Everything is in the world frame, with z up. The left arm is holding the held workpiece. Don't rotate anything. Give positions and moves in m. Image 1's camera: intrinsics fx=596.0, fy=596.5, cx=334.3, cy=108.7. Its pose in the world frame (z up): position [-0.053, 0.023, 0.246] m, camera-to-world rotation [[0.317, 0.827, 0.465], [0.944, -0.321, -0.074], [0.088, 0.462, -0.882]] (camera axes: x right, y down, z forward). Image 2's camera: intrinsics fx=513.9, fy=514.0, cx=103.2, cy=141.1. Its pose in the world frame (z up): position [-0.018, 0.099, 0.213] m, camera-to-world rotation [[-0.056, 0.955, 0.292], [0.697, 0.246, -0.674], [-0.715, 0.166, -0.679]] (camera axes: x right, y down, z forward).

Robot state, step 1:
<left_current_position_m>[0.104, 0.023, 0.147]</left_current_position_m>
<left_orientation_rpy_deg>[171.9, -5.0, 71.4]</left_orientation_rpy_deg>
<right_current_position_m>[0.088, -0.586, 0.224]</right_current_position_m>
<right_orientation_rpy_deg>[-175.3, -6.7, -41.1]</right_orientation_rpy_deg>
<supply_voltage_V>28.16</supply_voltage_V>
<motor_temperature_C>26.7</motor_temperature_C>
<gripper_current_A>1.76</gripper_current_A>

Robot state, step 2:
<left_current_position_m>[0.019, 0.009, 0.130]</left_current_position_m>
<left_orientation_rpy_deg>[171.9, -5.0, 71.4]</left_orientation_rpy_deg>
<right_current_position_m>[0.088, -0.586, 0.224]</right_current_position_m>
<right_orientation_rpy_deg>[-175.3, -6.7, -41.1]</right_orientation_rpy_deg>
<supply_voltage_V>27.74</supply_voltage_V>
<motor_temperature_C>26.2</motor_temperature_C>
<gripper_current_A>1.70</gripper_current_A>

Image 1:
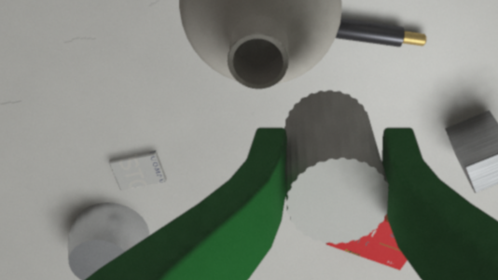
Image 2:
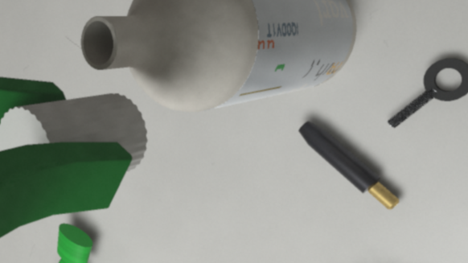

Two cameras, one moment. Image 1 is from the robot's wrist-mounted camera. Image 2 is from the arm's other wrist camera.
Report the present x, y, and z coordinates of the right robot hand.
[0.088, -0.586, 0.224]
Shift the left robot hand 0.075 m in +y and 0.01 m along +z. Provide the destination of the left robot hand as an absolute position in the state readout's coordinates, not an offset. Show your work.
Now at [0.019, 0.009, 0.130]
Move by [0.000, 0.075, 0.010]
x: 0.019 + 0.000 = 0.019
y: 0.009 + 0.075 = 0.084
z: 0.130 + 0.010 = 0.140
Answer: [0.019, 0.084, 0.140]
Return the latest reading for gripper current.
1.70 A
